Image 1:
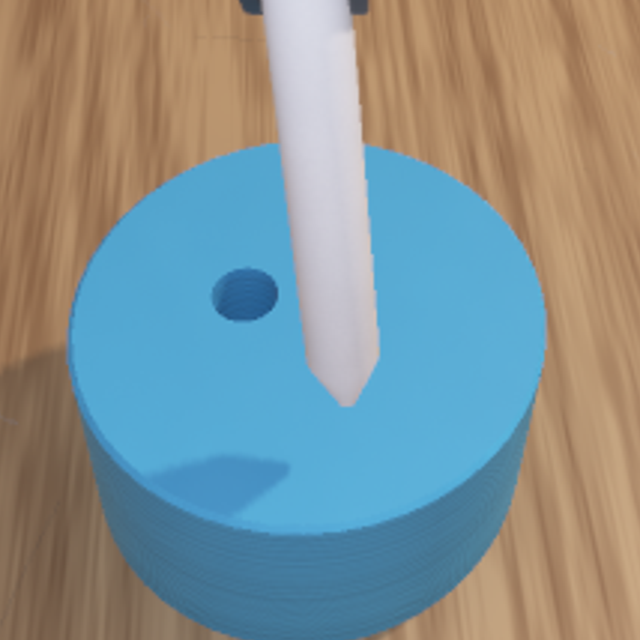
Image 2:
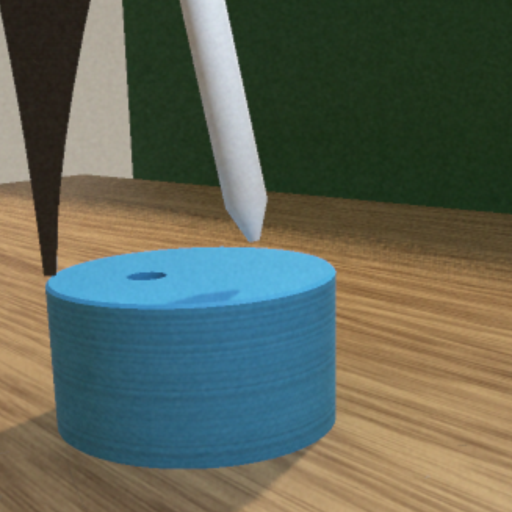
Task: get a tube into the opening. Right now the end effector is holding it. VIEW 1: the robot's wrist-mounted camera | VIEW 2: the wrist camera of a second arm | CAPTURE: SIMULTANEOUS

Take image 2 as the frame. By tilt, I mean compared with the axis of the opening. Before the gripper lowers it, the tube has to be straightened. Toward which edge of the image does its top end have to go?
Right
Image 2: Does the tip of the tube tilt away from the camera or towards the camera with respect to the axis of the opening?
towards
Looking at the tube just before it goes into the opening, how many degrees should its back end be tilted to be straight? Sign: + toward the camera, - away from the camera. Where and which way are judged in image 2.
+7°
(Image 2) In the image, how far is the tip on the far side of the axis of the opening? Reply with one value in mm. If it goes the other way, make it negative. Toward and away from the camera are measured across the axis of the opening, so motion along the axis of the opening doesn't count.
-17.1
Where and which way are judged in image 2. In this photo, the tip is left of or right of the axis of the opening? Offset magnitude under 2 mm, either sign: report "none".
right
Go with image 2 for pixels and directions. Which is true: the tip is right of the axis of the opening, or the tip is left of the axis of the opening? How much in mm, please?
right, 33.0 mm
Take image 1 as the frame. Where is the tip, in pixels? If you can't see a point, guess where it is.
[347, 400]
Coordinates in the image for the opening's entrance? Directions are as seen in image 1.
[245, 294]
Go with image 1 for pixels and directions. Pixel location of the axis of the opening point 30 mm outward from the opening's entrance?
[238, 193]
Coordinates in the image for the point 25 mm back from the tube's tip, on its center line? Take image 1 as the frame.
[336, 292]
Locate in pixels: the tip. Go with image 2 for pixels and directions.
[254, 241]
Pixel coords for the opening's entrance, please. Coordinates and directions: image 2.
[146, 276]
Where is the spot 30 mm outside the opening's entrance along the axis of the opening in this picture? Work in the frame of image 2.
[140, 180]
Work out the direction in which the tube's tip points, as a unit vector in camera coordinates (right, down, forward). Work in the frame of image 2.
[0.23, 0.97, 0.12]
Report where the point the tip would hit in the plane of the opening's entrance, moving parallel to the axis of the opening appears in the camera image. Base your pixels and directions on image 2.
[255, 282]
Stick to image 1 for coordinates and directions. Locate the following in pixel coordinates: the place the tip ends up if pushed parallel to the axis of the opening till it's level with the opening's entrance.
[346, 437]
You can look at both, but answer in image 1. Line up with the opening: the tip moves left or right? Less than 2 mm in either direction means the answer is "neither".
left
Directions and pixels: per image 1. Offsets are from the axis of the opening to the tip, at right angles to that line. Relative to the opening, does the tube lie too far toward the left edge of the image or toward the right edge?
It lies too far toward the right edge.
